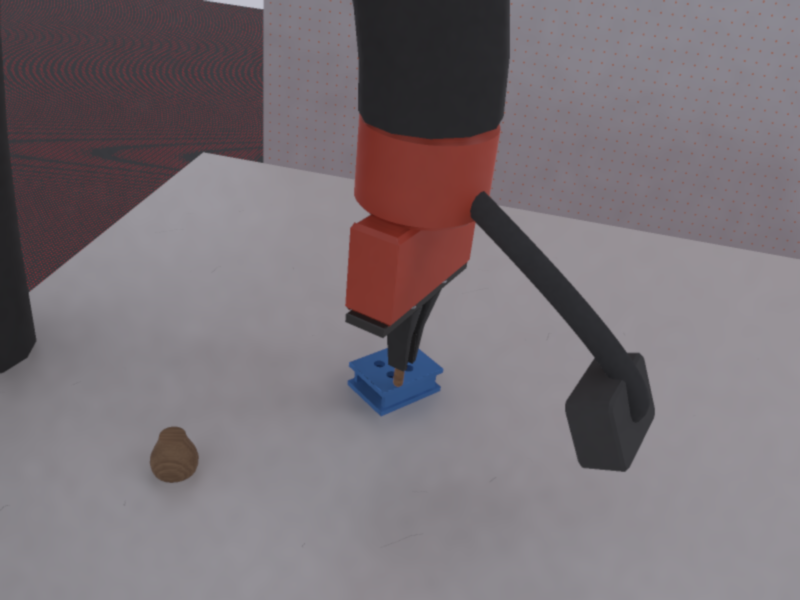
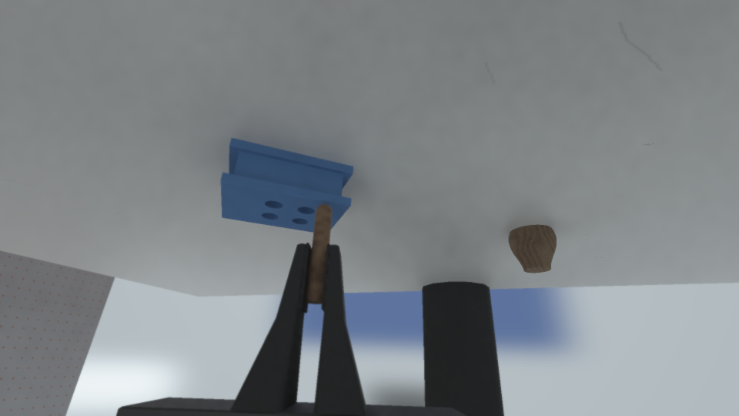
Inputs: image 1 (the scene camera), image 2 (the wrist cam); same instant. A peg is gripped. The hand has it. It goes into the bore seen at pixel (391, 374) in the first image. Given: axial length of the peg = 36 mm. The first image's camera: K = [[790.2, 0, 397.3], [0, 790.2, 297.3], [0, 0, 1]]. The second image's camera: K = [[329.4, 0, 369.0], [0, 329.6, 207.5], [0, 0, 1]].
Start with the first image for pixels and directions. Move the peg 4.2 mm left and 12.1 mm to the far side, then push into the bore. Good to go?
Yes. It's already straight, so go ahead.
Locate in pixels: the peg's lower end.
[397, 385]
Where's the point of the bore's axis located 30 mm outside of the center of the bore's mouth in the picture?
[396, 334]
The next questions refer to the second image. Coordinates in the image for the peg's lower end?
[324, 205]
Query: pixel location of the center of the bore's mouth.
[306, 210]
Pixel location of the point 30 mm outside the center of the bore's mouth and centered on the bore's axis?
[296, 285]
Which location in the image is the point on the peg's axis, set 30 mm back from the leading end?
[316, 284]
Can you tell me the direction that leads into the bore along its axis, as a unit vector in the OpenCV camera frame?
[0.03, -0.91, 0.42]
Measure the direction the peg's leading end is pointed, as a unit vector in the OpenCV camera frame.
[0.03, -0.90, 0.43]
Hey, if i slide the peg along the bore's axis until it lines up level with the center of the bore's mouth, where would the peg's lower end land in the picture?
[325, 201]
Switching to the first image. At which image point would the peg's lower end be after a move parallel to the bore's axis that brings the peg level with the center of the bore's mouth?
[397, 387]
